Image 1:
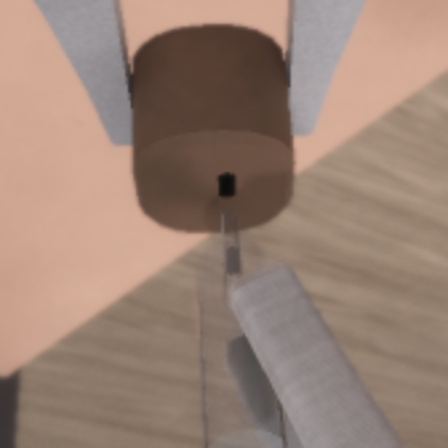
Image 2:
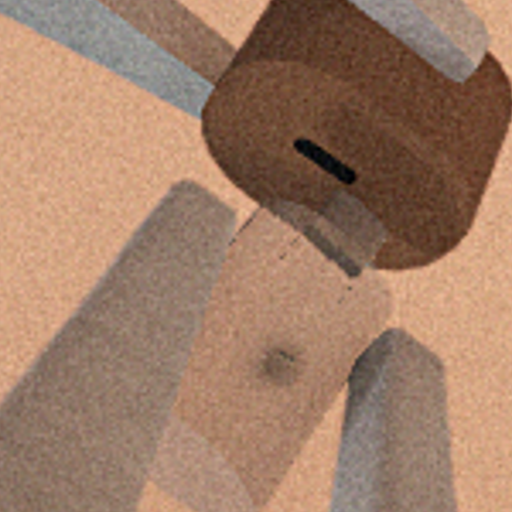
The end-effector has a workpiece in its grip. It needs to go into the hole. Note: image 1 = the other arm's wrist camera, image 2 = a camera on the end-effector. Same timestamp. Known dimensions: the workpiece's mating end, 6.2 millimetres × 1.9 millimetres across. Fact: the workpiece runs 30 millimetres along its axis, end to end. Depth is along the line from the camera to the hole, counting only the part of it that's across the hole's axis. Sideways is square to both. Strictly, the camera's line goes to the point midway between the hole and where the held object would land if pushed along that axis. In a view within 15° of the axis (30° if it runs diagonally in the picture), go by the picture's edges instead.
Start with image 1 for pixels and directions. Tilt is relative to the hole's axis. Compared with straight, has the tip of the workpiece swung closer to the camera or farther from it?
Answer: farther
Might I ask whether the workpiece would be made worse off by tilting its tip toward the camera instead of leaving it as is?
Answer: No
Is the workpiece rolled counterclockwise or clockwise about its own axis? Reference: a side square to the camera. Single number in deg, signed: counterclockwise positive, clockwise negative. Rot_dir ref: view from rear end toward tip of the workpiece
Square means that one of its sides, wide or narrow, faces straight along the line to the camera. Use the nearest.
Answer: -4
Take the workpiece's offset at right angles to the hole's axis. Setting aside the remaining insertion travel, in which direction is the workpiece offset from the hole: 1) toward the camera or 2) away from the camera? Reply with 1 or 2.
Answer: 2
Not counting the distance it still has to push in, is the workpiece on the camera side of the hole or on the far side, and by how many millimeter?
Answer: On the far side, 5 mm.
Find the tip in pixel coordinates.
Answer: (229, 223)
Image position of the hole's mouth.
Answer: (227, 185)
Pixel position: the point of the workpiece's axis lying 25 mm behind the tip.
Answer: (243, 415)
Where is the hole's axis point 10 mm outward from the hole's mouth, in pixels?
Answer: (231, 262)
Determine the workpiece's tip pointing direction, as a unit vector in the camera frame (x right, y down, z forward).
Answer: [-0.04, -0.74, 0.67]
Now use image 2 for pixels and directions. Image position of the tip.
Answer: (361, 213)
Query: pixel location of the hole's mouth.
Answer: (325, 161)
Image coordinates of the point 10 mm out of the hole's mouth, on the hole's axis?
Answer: (284, 241)
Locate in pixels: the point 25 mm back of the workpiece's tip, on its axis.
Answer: (210, 413)
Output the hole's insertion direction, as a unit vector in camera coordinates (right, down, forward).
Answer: [0.26, -0.65, 0.71]
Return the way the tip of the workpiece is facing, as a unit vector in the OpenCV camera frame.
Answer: [0.38, -0.55, 0.74]
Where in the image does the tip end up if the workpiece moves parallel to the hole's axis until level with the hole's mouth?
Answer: (370, 192)
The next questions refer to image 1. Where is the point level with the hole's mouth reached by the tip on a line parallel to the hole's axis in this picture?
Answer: (227, 203)
